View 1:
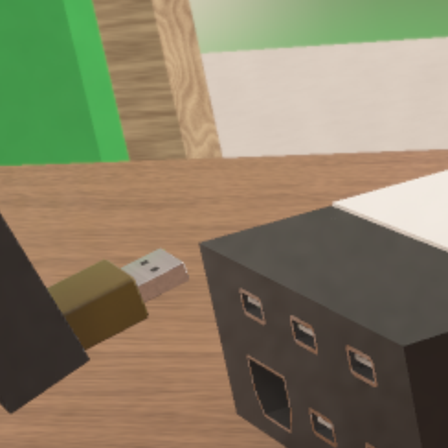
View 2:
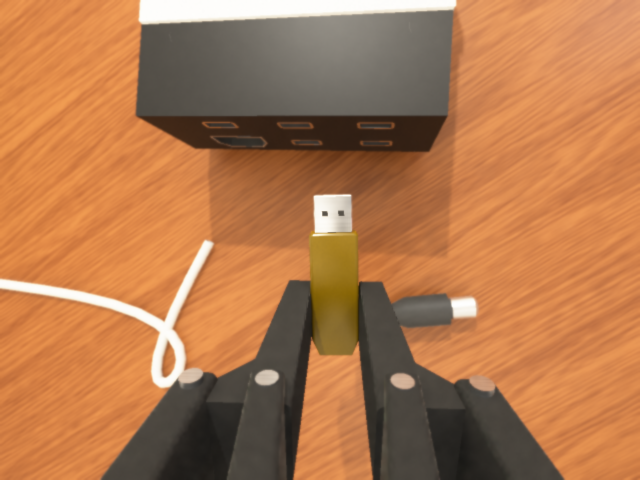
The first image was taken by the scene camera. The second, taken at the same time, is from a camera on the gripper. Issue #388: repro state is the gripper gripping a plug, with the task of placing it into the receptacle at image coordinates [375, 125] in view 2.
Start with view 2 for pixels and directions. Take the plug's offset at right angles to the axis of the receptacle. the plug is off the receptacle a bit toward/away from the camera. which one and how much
toward, 31 mm
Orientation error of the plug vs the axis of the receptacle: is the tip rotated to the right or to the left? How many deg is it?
left, 4 degrees
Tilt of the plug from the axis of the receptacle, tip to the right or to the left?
left
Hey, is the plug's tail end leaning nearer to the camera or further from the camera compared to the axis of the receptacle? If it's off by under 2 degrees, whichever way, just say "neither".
further
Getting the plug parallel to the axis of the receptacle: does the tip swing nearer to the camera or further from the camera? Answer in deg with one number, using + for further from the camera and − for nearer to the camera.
10
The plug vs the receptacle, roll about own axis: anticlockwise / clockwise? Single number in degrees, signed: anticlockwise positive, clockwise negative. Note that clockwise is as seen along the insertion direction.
-7
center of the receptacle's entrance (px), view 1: (361, 366)
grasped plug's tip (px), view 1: (175, 263)
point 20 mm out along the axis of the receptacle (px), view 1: (281, 391)
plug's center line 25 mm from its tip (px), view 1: (75, 314)
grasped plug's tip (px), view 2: (332, 195)
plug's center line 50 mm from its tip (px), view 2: (335, 341)
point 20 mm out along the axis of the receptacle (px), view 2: (373, 174)
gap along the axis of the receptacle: 34 mm
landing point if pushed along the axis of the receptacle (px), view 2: (338, 91)
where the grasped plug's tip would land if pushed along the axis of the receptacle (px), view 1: (314, 223)
